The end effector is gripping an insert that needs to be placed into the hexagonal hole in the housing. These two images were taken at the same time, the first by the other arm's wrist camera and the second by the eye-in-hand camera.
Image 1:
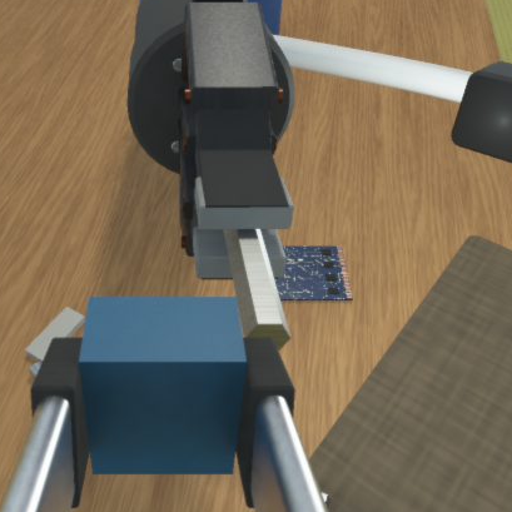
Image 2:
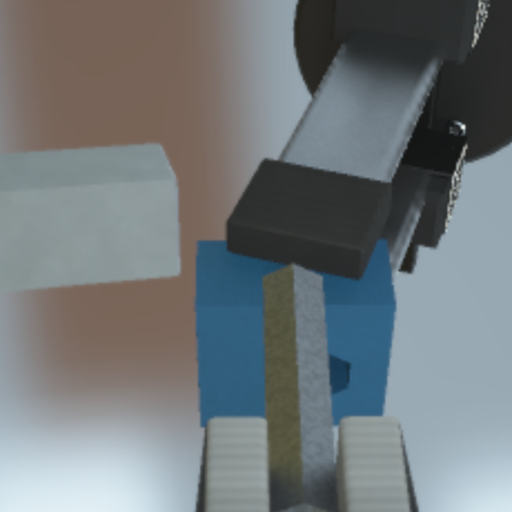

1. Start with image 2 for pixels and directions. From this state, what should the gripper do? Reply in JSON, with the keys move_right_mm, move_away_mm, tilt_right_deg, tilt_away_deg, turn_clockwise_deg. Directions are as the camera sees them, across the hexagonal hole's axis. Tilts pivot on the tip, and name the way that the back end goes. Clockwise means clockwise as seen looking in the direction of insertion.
{"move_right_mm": 3.3, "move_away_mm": 24.9, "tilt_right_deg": 1, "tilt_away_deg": -1, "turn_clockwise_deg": 0}
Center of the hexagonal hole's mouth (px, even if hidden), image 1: (154, 340)
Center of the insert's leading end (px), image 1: (267, 338)
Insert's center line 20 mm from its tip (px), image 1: (254, 281)
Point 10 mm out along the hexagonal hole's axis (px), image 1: (154, 308)
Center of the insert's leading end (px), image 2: (292, 289)
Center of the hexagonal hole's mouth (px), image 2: (319, 376)
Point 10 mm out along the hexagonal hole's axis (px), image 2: (322, 418)
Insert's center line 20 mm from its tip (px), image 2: (296, 385)
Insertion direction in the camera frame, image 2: [-0.02, -0.73, 0.69]
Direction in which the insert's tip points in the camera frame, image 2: [-0.02, -0.74, 0.67]
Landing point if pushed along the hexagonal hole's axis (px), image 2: (290, 262)
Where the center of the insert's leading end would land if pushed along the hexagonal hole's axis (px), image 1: (271, 359)

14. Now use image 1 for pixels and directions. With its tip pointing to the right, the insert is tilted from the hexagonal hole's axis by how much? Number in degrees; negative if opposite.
1.2

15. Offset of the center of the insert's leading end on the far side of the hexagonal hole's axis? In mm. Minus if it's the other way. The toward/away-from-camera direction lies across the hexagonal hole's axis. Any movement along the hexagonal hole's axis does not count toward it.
8.4

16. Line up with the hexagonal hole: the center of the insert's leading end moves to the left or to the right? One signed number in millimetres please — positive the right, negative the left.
-23.7
